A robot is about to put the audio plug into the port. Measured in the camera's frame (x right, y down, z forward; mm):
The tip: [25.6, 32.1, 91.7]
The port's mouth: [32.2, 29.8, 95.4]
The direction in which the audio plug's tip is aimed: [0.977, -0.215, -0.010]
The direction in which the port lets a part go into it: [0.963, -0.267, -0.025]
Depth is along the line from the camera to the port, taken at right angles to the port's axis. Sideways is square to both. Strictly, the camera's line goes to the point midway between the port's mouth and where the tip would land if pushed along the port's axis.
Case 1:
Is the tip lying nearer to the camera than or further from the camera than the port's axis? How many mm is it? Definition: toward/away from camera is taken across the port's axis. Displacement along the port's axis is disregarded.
3 mm nearer
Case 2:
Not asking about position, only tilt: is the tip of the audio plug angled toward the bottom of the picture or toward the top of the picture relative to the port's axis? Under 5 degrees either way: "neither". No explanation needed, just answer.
neither
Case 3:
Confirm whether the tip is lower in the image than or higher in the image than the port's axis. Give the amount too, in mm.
2 mm lower
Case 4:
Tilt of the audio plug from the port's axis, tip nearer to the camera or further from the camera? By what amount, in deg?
2 degrees further
